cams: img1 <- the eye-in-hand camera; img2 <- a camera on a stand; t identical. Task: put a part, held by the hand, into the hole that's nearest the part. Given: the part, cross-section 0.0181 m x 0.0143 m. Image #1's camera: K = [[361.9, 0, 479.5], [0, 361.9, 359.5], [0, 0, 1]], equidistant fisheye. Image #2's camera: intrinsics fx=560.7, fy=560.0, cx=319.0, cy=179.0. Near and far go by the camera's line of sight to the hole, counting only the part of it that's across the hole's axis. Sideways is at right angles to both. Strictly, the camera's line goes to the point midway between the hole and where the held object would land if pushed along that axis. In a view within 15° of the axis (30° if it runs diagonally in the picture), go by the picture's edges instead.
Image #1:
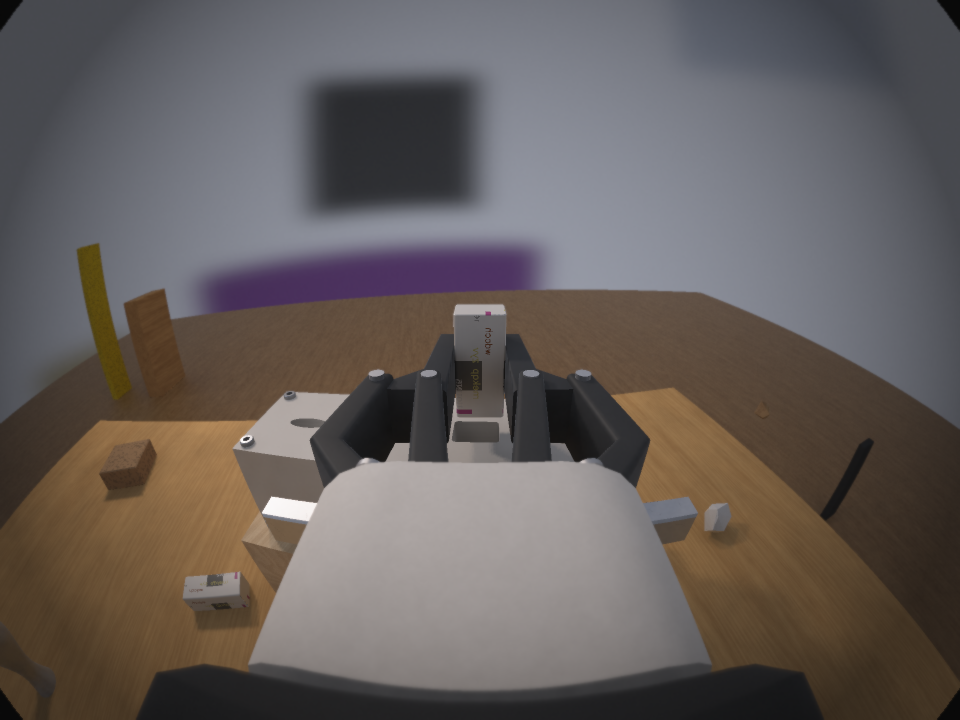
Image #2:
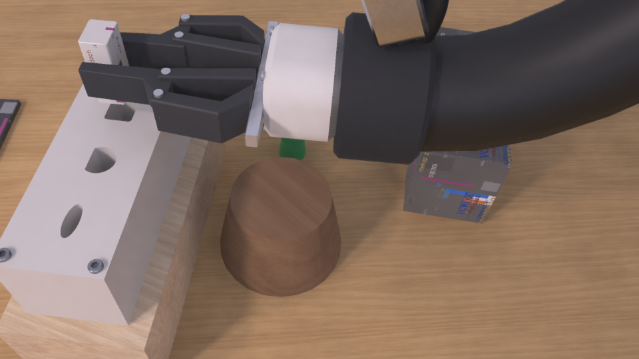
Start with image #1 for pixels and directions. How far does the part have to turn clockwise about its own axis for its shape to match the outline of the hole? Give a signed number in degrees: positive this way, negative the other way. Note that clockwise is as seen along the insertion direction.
2

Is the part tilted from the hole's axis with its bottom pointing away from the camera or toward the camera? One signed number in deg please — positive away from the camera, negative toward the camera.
0

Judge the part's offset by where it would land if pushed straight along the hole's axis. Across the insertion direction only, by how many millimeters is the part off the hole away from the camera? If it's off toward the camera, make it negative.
+1.2 mm
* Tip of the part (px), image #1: (480, 408)
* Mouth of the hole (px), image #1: (476, 431)
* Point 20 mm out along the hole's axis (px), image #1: (475, 388)
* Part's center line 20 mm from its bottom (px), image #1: (480, 362)
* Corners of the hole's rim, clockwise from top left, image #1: (454, 421), (499, 421), (499, 442), (451, 441)
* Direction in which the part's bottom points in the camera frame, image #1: [0.00, 0.92, 0.39]
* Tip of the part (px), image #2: (117, 92)
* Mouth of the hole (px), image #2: (122, 108)
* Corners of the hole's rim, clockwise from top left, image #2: (114, 94), (141, 97), (130, 122), (103, 118)
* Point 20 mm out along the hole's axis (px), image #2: (114, 81)
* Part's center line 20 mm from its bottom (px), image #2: (108, 64)
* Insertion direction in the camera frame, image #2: [-0.06, 0.61, 0.79]
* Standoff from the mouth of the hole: 0.0104 m
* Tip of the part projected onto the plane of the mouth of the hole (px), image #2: (121, 105)
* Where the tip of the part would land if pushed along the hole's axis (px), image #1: (480, 429)
